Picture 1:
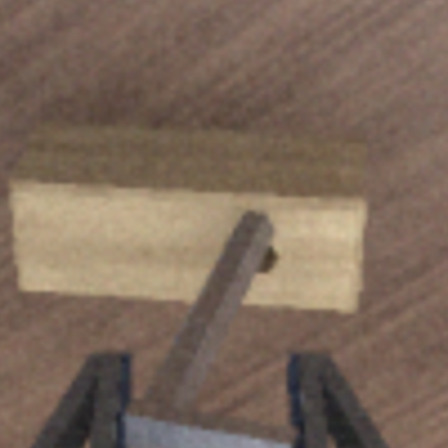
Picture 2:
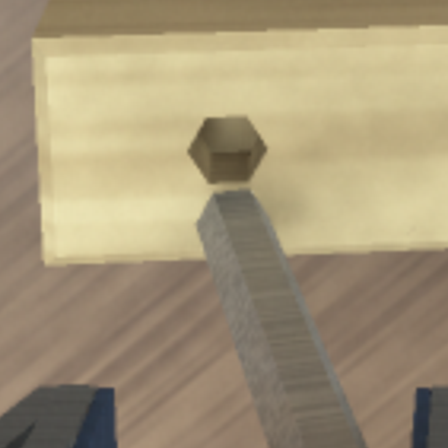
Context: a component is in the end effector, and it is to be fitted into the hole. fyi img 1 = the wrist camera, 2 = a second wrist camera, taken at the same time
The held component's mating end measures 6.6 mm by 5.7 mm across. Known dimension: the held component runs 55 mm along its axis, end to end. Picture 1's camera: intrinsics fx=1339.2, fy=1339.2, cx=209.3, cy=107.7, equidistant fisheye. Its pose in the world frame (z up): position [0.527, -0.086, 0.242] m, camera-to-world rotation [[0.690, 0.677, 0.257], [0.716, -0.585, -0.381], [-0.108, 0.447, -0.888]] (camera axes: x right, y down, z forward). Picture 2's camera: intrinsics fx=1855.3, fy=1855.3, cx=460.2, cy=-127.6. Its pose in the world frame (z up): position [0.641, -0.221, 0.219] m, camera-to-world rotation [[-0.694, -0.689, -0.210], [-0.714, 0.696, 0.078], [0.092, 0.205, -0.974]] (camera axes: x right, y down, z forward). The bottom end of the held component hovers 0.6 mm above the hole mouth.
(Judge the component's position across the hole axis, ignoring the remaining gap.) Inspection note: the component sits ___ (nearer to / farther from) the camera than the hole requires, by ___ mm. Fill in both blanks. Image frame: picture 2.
Farther from, 6 mm
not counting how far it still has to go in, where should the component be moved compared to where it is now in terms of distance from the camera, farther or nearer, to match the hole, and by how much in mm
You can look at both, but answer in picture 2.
nearer, 6 mm
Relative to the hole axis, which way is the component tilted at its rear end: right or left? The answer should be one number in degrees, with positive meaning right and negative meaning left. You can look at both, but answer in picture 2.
10
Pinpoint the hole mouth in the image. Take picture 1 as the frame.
[257, 257]
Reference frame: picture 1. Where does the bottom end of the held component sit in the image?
[256, 226]
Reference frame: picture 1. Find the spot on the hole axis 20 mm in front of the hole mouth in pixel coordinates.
[246, 330]
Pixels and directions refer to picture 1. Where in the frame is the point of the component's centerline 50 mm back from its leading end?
[158, 418]
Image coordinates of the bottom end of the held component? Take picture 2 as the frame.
[231, 218]
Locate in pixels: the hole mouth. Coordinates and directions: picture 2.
[227, 150]
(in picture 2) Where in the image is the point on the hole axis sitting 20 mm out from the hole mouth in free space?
[219, 239]
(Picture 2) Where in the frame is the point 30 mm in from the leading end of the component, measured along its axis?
[291, 375]
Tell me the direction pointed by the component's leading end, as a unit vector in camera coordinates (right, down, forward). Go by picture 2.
[-0.26, -0.21, 0.94]
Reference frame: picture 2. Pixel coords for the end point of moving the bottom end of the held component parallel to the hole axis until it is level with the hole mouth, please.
[231, 216]
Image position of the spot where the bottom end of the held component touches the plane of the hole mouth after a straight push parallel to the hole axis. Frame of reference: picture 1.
[256, 224]
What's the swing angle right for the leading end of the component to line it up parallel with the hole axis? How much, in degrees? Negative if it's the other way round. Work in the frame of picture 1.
-10
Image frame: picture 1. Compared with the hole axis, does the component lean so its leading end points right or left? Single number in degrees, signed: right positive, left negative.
10
